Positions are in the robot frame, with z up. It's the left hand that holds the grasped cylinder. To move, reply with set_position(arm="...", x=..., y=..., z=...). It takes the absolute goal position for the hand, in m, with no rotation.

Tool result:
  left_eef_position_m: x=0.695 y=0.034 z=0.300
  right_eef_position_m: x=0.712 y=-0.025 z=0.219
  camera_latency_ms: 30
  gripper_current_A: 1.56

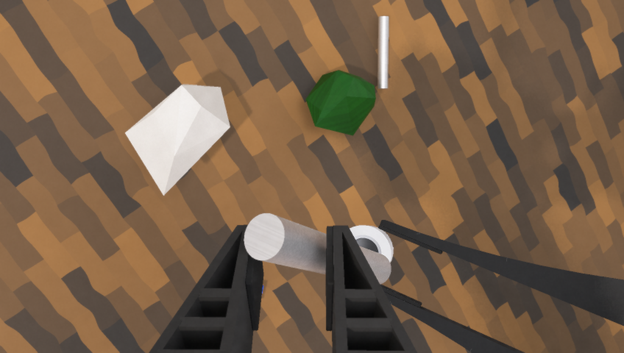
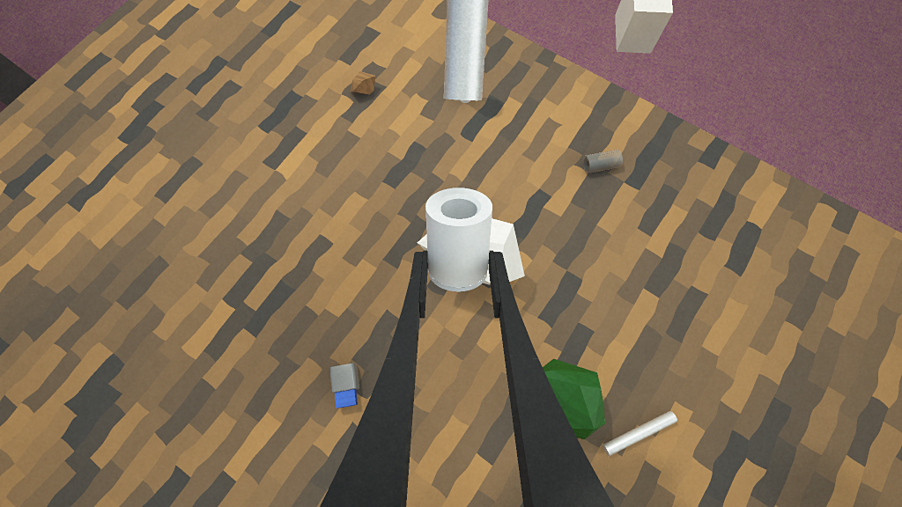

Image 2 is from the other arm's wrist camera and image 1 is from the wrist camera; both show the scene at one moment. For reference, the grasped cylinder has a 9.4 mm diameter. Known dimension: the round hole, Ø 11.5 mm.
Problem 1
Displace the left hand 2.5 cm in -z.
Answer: set_position(arm="left", x=0.695, y=0.034, z=0.275)
